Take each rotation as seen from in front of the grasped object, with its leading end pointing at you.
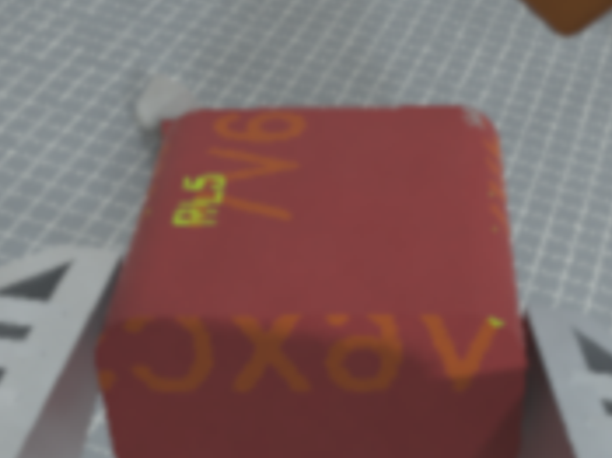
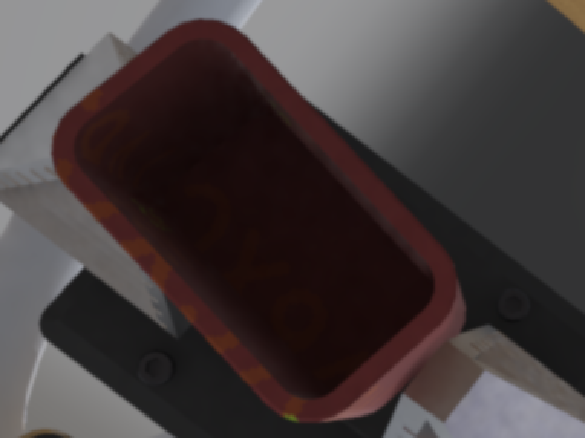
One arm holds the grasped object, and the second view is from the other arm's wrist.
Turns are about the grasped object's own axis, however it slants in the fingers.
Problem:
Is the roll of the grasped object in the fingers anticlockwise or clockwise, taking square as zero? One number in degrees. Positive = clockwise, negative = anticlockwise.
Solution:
+9
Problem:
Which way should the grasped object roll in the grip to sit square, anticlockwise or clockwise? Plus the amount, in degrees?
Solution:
anticlockwise, 9 degrees
